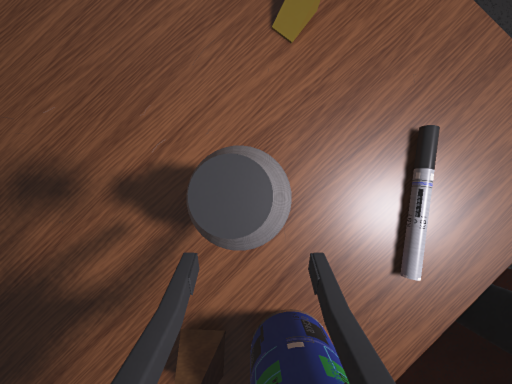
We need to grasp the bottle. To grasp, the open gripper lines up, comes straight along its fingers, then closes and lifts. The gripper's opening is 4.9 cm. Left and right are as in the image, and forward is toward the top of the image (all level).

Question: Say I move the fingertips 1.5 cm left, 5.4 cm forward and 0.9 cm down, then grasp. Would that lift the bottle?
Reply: Yes

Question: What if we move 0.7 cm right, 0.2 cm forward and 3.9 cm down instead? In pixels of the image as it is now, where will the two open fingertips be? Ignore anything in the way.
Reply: (224, 242) and (305, 242)

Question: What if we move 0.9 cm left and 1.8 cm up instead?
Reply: (163, 272) and (296, 272)

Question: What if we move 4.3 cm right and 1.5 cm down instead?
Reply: (290, 253) and (387, 253)

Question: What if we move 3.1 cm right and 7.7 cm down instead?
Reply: (263, 236) and (328, 236)
